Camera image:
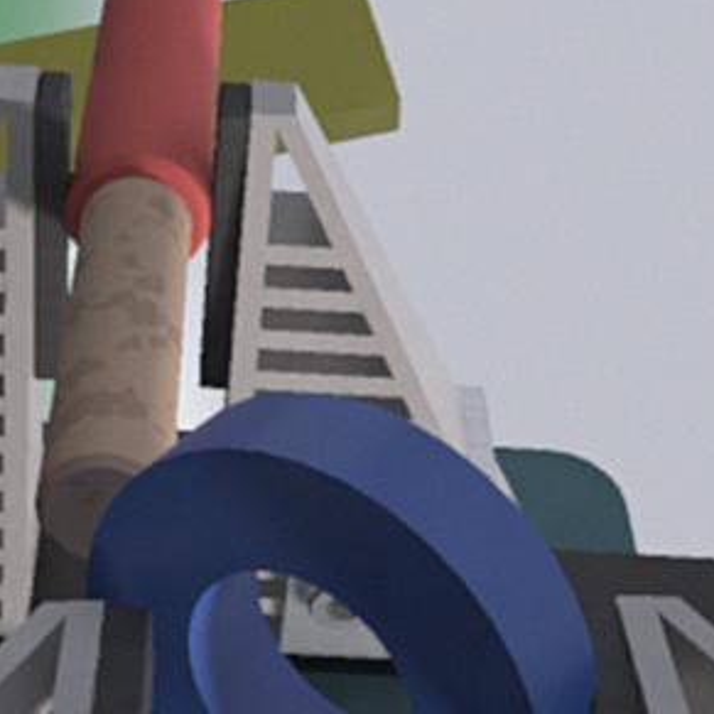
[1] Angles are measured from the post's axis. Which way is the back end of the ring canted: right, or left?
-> It's canted left.
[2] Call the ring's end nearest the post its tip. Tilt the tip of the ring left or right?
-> Left
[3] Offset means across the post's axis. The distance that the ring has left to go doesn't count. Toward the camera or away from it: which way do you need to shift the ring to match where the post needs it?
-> Away
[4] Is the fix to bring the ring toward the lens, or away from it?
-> Away from the lens, 1.1 mm.
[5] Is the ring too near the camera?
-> Yes
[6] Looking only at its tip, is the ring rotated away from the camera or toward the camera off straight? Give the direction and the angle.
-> Away from the camera, 5°
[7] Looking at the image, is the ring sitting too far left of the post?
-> No
